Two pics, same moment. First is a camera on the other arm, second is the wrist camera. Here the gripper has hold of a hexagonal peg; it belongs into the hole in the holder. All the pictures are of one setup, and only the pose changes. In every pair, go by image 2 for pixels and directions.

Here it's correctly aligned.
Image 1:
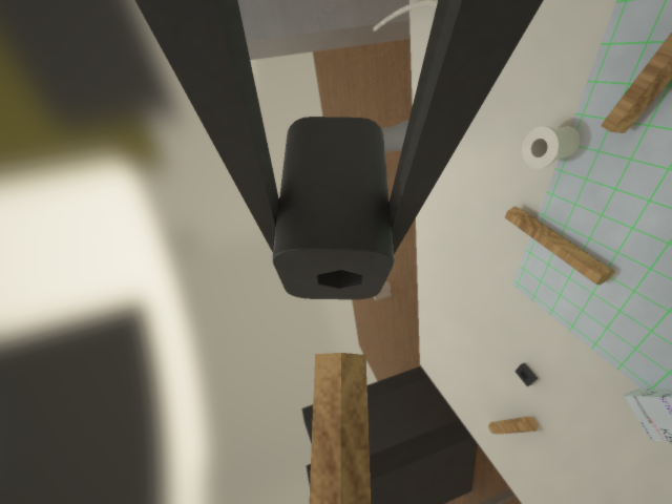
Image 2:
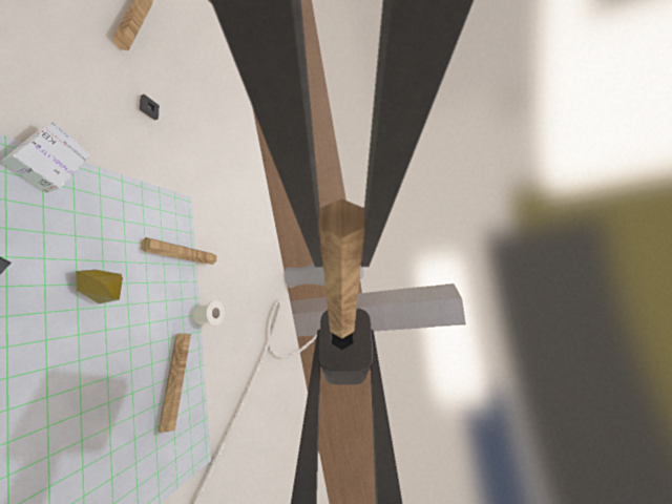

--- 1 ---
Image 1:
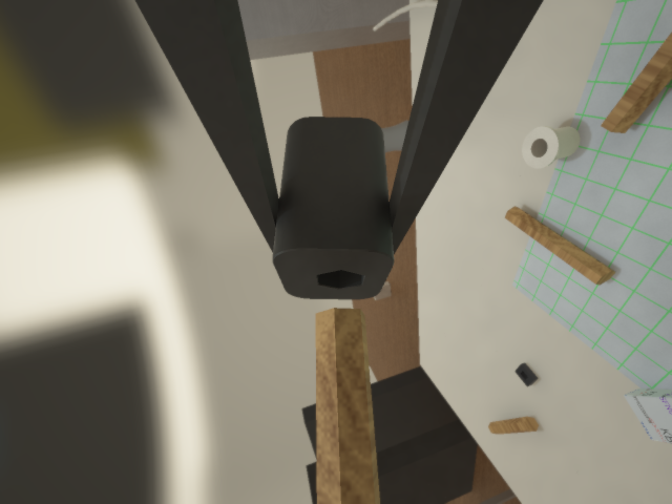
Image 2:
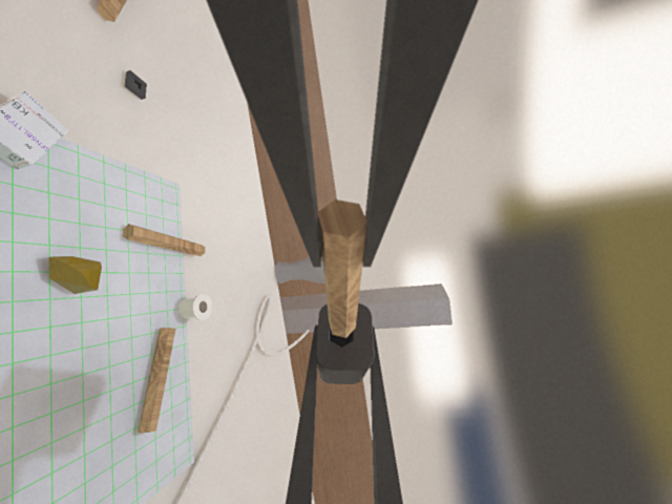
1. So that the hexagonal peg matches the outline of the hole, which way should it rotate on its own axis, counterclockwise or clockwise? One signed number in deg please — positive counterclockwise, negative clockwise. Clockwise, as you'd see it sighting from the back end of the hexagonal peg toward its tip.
-16
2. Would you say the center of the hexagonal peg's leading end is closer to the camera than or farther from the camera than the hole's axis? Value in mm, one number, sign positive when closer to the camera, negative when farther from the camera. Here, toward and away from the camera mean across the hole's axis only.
-1.8
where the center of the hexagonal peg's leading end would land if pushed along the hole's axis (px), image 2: (341, 330)
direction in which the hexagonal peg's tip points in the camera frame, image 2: [0.02, 0.54, 0.84]
